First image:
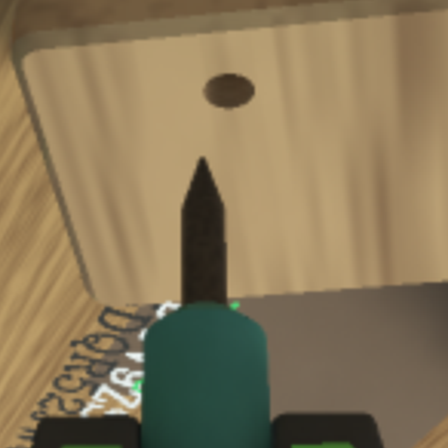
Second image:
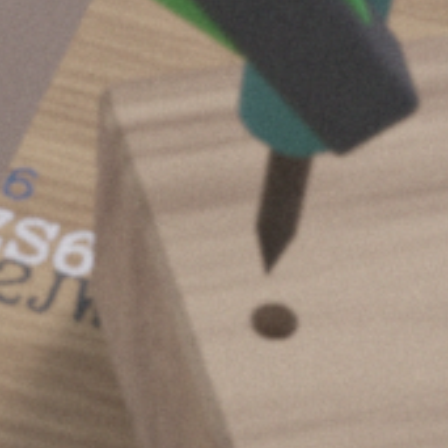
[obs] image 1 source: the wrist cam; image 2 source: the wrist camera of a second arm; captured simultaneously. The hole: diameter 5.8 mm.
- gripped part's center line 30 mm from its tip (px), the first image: (205, 409)
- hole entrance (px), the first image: (228, 91)

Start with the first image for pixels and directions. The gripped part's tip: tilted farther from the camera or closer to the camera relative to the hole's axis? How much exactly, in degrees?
0°
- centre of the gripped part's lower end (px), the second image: (267, 272)

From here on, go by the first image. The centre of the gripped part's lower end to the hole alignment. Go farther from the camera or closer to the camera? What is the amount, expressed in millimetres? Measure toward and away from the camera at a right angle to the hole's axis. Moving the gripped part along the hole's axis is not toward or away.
farther, 3.2 mm

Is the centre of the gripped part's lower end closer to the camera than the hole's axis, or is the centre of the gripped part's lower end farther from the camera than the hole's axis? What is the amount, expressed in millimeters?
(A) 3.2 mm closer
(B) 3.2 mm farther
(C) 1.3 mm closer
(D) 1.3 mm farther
A
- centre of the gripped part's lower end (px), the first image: (202, 158)
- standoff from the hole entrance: 12.3 mm
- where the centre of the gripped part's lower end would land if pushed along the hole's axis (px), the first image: (201, 72)
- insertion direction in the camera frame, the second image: [-0.03, 0.54, 0.84]
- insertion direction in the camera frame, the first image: [0.01, -0.76, 0.65]
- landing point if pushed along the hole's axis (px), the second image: (252, 344)

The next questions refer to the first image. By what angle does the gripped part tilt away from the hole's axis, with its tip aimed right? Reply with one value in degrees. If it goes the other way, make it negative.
0

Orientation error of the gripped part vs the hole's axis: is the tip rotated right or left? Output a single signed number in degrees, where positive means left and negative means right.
0

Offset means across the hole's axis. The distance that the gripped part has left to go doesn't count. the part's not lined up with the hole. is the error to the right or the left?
to the left
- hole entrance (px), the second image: (274, 321)
